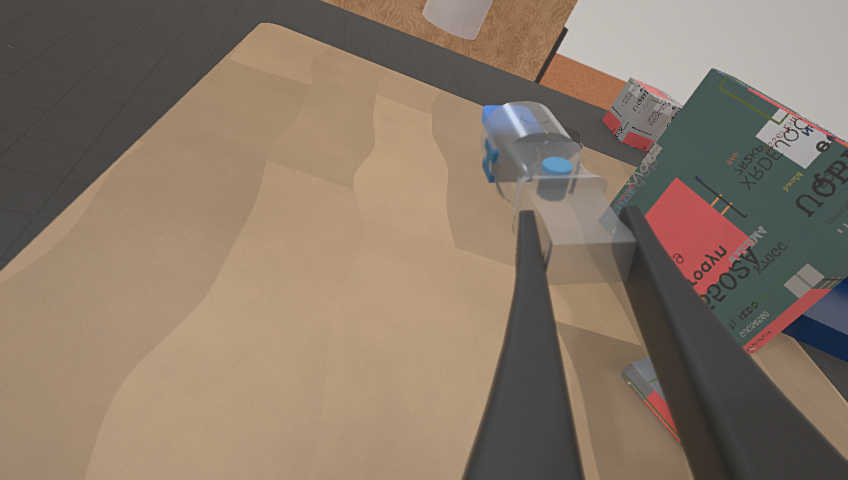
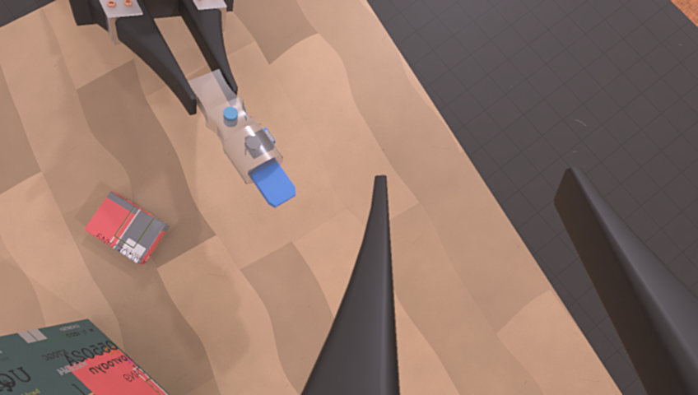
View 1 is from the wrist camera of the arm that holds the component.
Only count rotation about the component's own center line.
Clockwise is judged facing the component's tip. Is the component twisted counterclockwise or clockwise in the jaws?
counterclockwise

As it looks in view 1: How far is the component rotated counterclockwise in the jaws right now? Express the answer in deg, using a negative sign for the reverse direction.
-7

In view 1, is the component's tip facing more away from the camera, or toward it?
away
